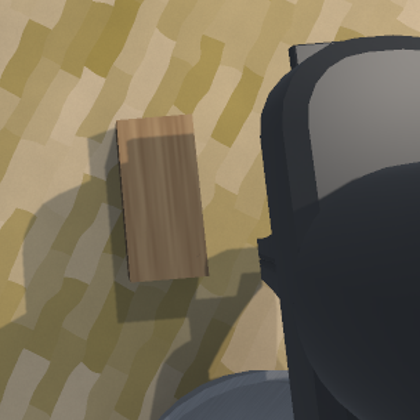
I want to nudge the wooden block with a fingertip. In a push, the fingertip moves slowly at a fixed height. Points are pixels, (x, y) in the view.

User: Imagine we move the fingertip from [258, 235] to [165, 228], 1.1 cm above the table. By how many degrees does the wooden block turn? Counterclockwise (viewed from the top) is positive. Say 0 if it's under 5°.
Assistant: -22

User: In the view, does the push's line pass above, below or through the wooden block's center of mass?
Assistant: Below it

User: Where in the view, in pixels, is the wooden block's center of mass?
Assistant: [159, 197]

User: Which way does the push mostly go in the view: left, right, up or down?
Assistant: left
